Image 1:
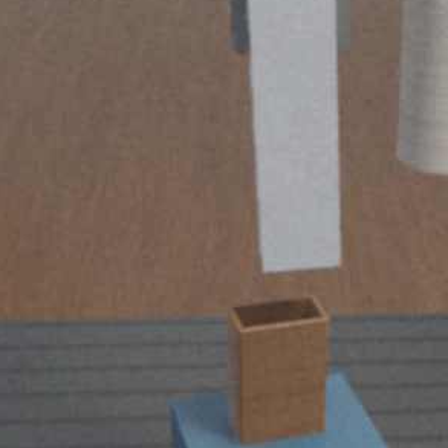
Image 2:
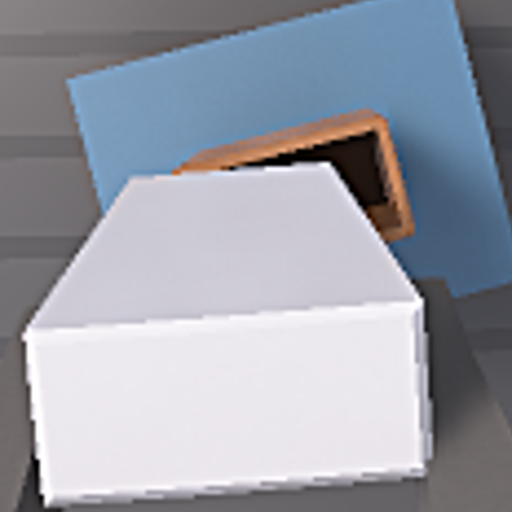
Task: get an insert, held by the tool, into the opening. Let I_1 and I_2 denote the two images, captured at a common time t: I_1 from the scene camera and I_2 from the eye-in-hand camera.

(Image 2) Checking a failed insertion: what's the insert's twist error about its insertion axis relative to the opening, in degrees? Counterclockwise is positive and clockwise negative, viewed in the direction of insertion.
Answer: -10°

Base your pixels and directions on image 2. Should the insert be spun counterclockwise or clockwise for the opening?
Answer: Counterclockwise

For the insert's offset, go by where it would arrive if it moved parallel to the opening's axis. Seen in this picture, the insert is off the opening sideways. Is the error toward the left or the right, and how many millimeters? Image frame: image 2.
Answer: Toward the left, 7.4 mm

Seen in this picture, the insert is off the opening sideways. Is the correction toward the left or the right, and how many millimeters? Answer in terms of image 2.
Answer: Toward the right, 7.4 mm

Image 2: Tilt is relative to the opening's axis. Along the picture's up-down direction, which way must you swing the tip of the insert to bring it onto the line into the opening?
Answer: Downward

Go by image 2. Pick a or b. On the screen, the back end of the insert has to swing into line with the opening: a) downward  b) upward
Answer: b

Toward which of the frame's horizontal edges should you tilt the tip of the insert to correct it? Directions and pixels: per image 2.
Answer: Toward the bottom edge

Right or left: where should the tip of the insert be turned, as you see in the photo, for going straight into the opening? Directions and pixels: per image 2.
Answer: right

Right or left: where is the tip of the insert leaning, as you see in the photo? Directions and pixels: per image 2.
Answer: left
